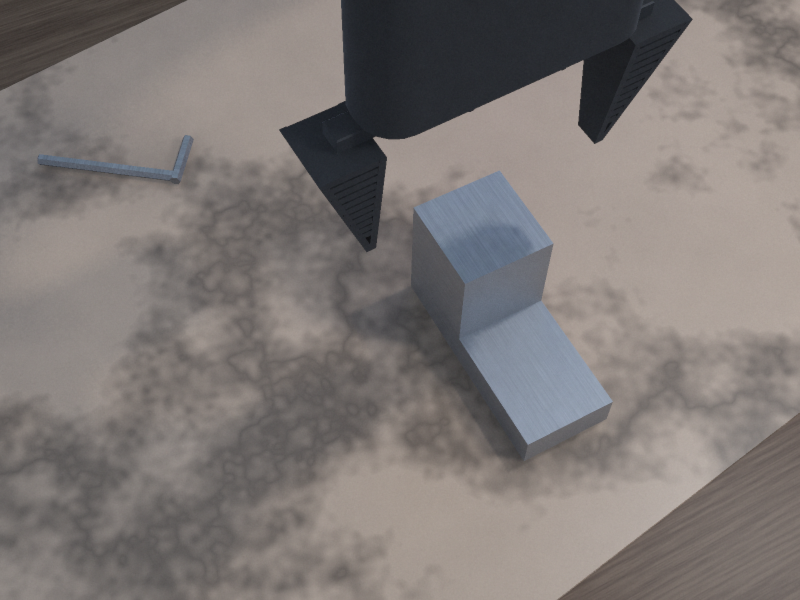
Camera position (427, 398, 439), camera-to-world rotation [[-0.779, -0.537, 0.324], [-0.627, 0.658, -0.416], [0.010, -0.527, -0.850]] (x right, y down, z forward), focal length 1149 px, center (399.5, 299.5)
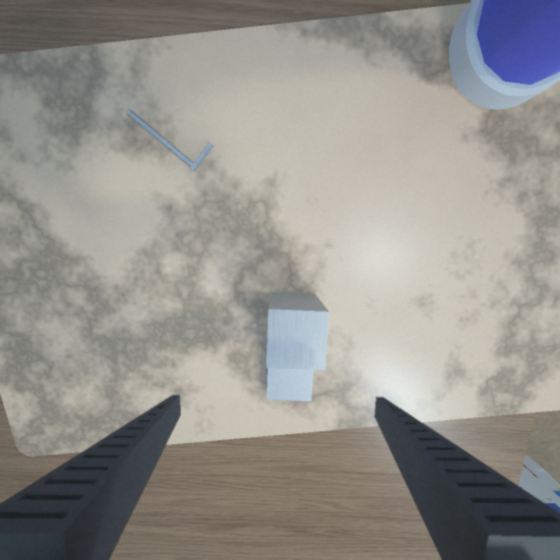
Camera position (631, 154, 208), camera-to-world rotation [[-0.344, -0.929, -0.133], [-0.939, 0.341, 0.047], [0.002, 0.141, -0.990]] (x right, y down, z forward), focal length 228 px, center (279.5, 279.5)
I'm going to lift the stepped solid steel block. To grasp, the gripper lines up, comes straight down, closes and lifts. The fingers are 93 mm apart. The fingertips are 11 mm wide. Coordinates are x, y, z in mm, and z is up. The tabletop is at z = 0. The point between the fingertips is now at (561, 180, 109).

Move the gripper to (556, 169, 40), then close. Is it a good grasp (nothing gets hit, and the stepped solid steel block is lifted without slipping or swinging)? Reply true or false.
true
